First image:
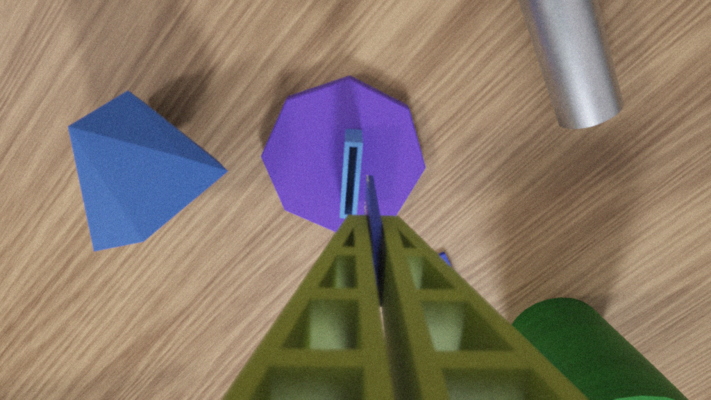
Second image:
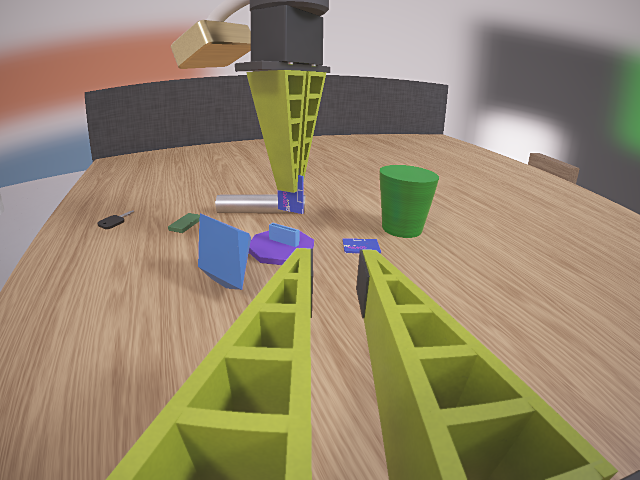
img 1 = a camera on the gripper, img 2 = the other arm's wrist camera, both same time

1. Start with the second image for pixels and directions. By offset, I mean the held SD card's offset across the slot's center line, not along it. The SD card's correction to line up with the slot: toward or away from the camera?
Toward
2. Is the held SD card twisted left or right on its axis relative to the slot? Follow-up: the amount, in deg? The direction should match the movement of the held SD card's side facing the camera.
2° right
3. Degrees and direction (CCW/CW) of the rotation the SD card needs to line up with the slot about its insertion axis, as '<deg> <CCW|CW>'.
2 CW
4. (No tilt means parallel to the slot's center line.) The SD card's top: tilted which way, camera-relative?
Away from the camera.
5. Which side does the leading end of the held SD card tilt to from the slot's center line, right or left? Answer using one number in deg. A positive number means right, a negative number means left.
+1
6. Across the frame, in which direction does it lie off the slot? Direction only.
right
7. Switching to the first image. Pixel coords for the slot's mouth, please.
[350, 181]
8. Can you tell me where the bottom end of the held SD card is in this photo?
[367, 211]
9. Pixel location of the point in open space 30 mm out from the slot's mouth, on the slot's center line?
[350, 226]
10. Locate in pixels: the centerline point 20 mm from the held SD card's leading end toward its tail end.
[371, 243]
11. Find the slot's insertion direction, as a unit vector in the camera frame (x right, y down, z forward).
[0.00, -0.45, 0.90]
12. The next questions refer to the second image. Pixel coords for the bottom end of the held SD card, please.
[290, 211]
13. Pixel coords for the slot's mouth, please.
[283, 227]
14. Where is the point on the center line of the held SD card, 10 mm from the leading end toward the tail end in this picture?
[290, 200]
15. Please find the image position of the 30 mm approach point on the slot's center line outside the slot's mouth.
[283, 194]
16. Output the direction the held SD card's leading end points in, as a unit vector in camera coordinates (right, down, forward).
[-0.01, 0.91, 0.42]
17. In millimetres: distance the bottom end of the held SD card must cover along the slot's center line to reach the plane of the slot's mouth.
13.6 mm
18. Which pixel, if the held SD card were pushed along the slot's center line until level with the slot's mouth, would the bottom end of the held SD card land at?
[290, 226]
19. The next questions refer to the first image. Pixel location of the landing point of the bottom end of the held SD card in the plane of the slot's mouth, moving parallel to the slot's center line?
[366, 192]
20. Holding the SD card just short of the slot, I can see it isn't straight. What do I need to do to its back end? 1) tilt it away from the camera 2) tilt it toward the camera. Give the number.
1
